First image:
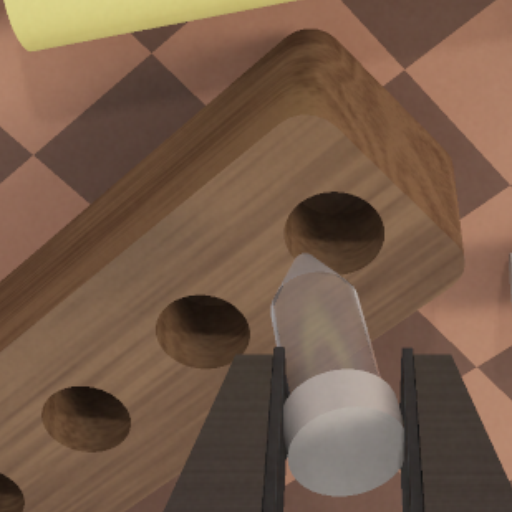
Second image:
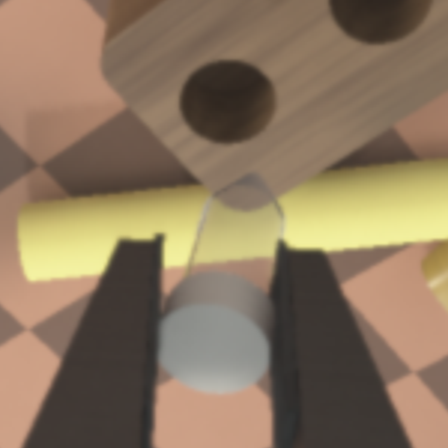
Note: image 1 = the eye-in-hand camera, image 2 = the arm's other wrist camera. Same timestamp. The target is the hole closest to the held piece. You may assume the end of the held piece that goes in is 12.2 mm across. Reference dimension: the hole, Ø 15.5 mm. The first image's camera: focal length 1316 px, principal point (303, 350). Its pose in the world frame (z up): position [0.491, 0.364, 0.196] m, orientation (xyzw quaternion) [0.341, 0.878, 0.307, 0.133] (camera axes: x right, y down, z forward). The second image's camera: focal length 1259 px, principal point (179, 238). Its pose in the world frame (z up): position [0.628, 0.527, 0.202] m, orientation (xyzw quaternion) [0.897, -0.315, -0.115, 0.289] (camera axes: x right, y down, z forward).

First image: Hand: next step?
Tilt the held piece's rear end 9° left, pivoting on its tip. Shift the held piece 4.3 mm right and 4.8 mm farther from the camera. Then guide it straight in.
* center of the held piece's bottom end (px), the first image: (304, 262)
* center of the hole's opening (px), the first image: (334, 234)
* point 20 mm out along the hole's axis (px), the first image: (333, 313)
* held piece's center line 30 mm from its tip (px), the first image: (336, 399)
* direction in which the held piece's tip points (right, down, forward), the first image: [-0.13, -0.62, 0.77]
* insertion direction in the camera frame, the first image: [0.02, -0.63, 0.78]
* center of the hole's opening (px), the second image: (227, 102)
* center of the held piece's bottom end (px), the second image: (253, 180)
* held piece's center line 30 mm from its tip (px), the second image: (223, 302)
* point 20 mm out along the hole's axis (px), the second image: (228, 172)
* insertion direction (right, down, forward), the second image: [0.03, -0.59, 0.81]
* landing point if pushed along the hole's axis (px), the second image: (251, 130)
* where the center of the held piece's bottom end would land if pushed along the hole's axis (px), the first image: (306, 207)
